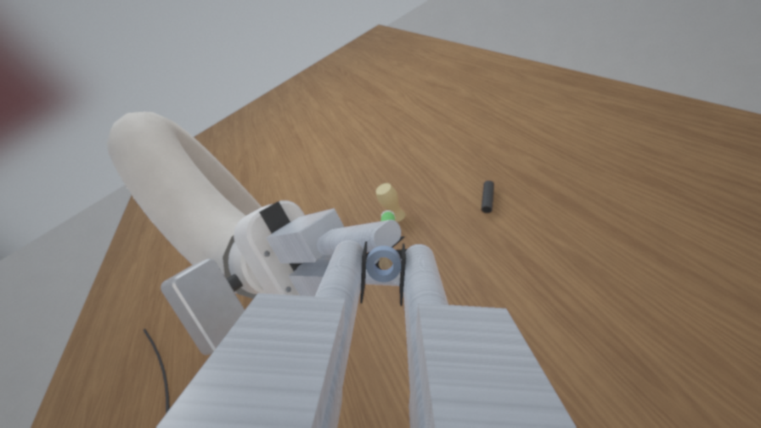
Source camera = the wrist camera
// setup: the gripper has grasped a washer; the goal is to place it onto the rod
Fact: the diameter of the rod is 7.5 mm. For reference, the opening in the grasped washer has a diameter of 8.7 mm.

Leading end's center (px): (383, 261)
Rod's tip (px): (386, 265)
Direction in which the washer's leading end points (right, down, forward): [0.03, -0.26, 0.96]
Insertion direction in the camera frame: [0.03, -0.26, 0.96]
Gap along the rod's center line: 26 mm
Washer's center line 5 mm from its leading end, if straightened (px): (383, 265)
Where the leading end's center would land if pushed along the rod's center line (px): (384, 242)

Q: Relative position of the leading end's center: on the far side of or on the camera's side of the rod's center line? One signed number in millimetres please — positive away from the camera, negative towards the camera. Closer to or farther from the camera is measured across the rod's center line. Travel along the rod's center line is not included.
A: -13
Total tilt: 0°
